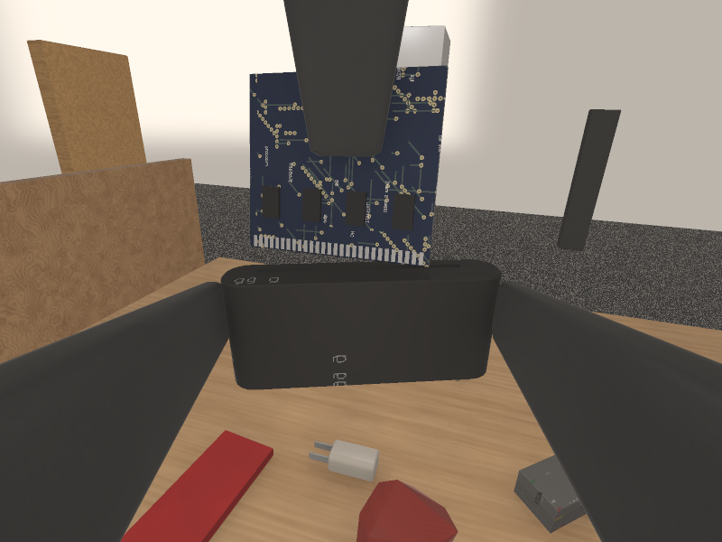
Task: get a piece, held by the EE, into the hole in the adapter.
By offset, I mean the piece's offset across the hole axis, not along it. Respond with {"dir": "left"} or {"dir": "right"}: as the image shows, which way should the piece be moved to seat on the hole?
{"dir": "right"}
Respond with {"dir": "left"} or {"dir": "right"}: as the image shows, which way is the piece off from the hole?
{"dir": "left"}
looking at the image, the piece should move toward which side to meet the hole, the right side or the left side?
the right side
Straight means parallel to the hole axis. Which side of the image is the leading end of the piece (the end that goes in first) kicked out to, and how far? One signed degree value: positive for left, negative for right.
3.4°
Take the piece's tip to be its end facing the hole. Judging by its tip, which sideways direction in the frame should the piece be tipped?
Right
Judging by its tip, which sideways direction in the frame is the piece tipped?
Left
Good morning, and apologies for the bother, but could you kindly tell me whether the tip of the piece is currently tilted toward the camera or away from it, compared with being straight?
Toward
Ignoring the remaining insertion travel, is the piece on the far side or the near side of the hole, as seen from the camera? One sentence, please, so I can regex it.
It is on the far side.
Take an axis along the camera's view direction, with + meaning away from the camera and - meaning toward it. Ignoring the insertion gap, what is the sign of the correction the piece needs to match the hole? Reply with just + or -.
-
